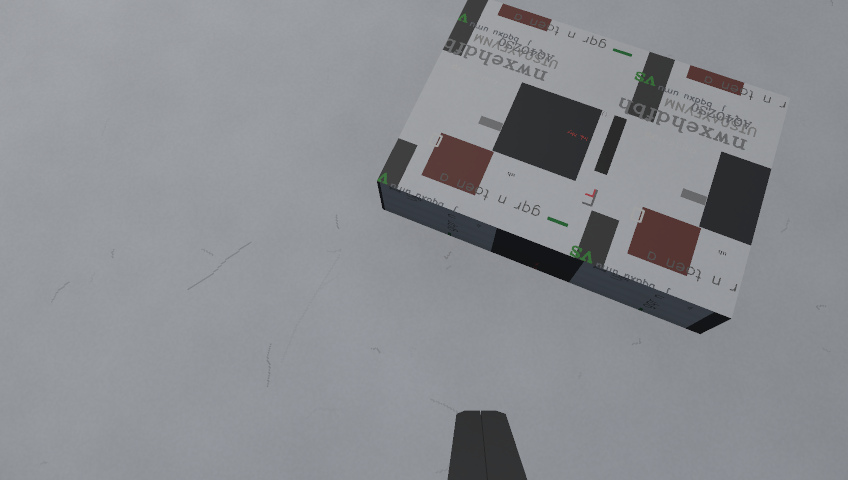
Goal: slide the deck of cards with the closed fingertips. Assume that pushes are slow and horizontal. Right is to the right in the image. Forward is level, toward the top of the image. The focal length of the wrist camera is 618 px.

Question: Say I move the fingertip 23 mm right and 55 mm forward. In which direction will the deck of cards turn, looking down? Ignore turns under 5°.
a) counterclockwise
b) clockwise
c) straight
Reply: c

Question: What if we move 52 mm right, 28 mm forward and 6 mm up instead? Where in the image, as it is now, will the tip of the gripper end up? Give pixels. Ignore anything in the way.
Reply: (710, 289)
